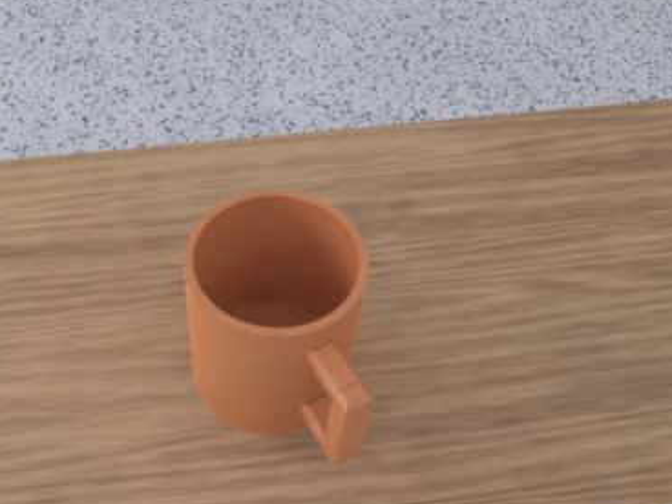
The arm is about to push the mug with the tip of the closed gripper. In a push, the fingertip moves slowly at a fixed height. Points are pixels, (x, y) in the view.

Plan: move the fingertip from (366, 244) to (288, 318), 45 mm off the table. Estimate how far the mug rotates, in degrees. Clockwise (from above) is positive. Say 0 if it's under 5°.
0
